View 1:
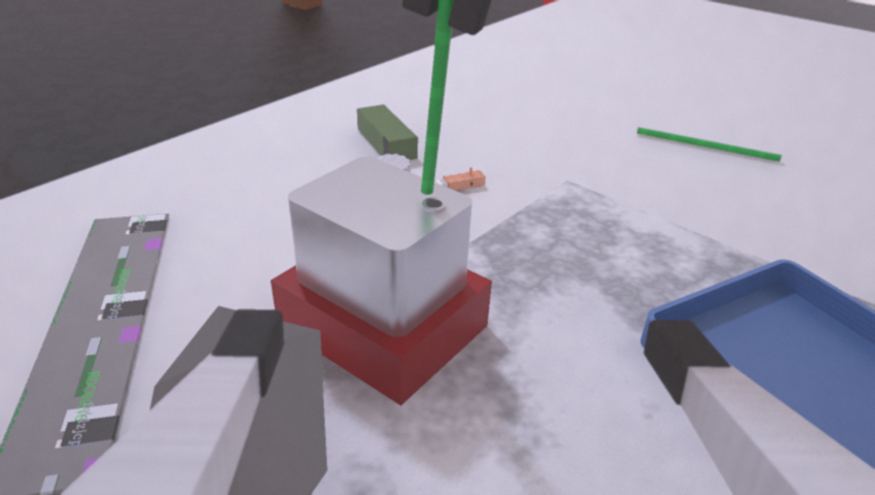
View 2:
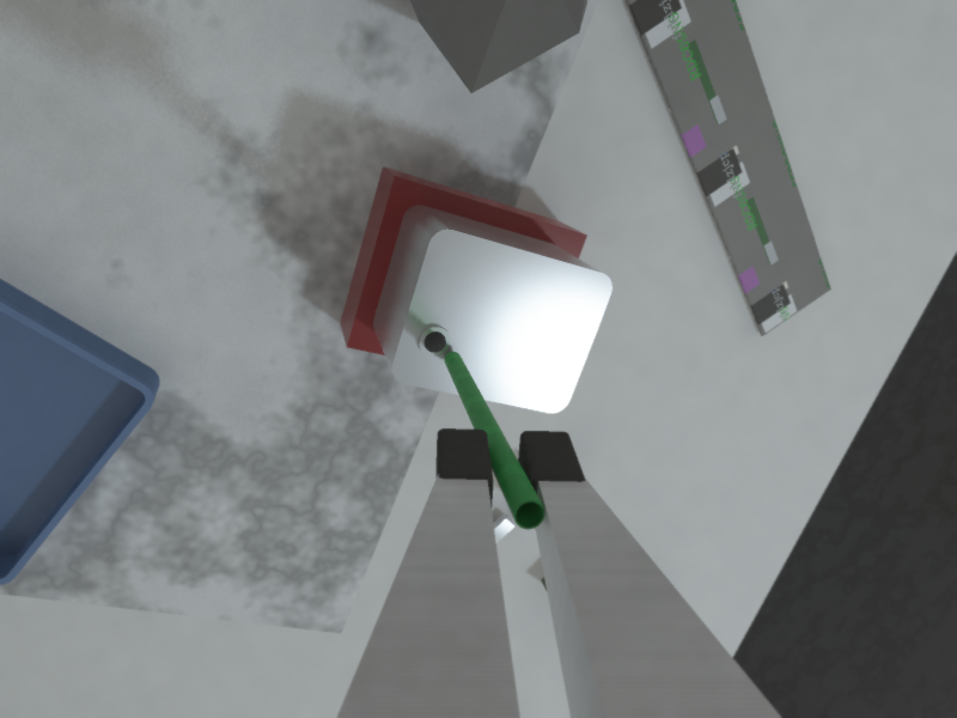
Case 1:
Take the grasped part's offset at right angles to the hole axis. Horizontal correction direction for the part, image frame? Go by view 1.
right
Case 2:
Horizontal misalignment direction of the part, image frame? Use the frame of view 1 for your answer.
left
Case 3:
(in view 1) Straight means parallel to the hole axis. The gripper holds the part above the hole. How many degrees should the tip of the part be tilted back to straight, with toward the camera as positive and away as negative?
+9°
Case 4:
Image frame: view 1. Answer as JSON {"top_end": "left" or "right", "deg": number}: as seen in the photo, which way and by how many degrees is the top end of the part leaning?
{"top_end": "right", "deg": 4}
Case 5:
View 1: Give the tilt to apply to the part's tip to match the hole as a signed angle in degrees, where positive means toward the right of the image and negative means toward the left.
+4°
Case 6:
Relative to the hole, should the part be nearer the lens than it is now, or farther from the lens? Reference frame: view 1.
Nearer
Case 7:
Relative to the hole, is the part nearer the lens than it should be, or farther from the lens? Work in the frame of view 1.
Farther
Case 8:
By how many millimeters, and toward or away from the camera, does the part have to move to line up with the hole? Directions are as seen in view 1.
6.5 mm toward the camera.
